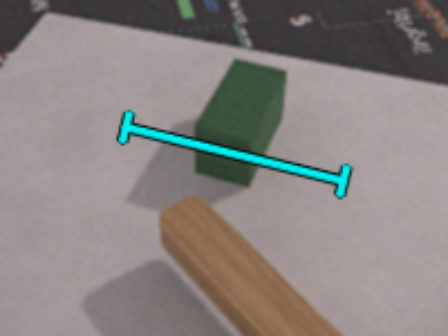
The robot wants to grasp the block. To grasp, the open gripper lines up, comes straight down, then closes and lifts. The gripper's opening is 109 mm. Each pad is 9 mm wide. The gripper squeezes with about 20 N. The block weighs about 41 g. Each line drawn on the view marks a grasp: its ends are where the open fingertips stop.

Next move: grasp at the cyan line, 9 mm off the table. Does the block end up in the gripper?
Yes
